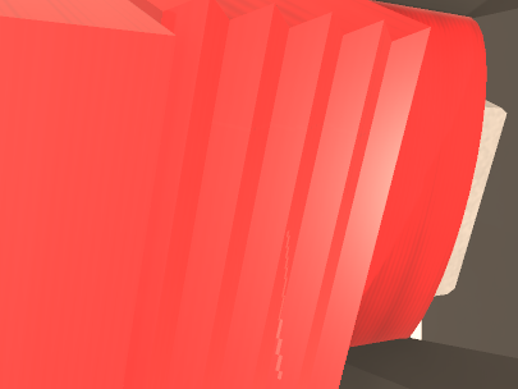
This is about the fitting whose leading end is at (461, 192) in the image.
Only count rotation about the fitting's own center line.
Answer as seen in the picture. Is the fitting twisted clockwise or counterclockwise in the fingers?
Clockwise
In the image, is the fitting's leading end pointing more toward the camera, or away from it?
Away
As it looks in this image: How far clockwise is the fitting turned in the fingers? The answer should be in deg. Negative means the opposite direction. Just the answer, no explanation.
24
